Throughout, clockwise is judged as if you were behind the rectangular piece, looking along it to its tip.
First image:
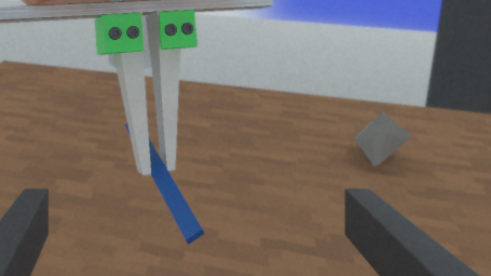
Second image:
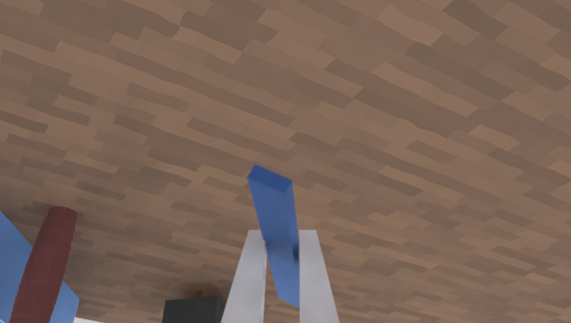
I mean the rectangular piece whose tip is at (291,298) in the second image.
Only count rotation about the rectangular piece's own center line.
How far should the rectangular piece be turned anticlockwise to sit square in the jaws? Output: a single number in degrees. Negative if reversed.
27
